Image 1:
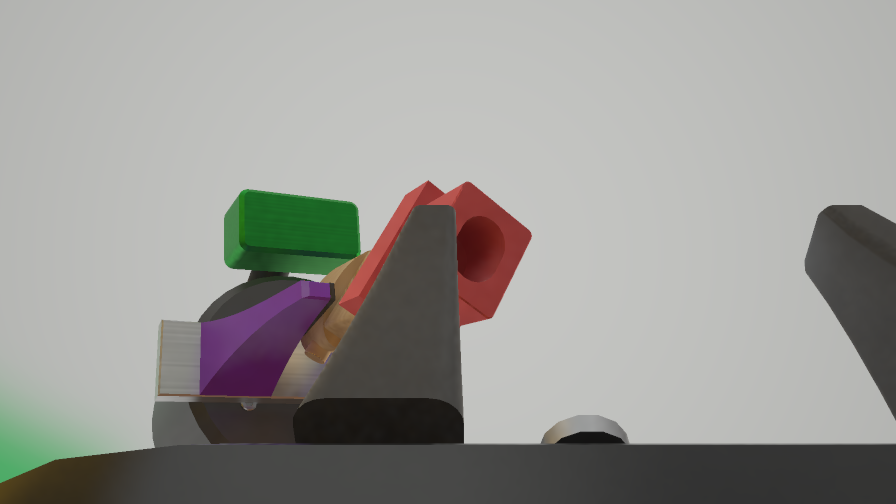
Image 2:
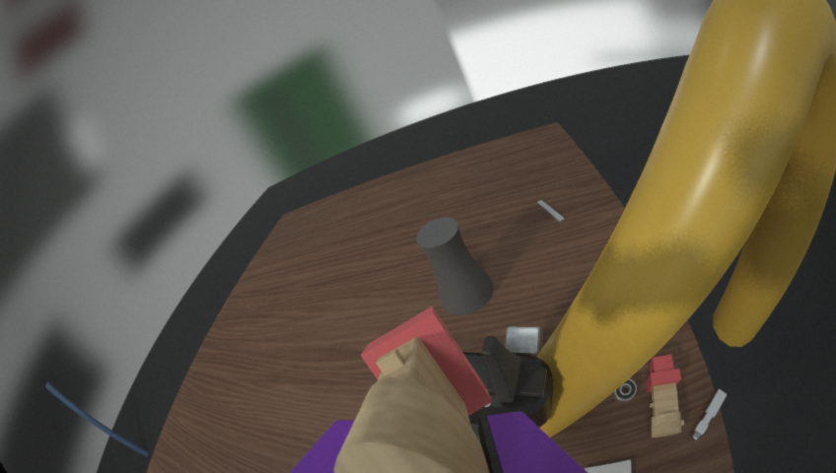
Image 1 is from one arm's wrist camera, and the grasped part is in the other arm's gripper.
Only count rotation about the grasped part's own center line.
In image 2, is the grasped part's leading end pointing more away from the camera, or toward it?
away
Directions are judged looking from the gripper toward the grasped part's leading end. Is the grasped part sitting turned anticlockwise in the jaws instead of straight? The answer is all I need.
yes
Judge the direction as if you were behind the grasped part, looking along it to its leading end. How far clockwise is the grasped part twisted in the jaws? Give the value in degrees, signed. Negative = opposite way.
-30
